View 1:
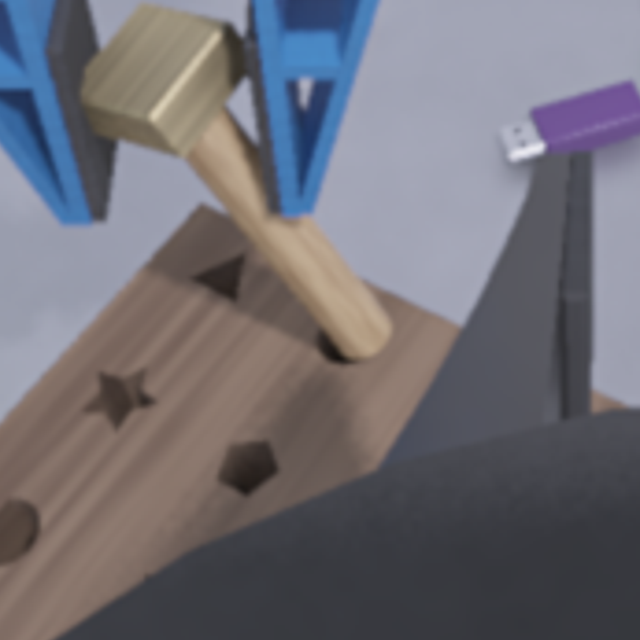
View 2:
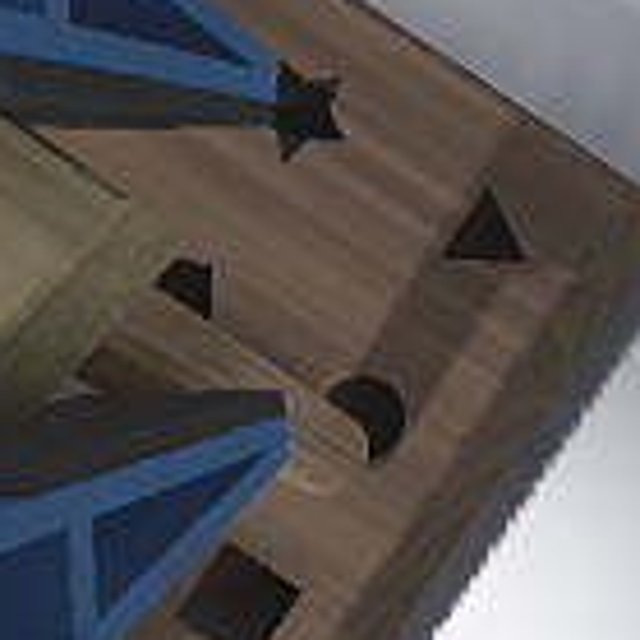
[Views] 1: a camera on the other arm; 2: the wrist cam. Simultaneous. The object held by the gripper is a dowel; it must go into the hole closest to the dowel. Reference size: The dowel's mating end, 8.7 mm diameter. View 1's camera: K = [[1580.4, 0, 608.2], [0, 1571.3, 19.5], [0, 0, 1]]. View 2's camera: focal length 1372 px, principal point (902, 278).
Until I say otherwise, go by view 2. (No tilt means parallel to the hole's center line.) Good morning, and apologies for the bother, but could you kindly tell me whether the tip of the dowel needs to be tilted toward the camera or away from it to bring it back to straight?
Toward
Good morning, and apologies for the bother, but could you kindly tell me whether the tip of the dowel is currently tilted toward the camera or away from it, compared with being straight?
Away
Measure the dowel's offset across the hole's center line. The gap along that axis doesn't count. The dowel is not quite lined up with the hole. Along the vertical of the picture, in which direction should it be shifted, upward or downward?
Upward
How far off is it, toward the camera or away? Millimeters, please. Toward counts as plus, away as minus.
-2.8 mm
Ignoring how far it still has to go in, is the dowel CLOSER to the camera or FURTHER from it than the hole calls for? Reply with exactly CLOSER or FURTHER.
FURTHER
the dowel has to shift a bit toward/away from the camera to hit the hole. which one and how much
toward, 2.8 mm
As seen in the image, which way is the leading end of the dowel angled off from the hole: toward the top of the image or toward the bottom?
bottom
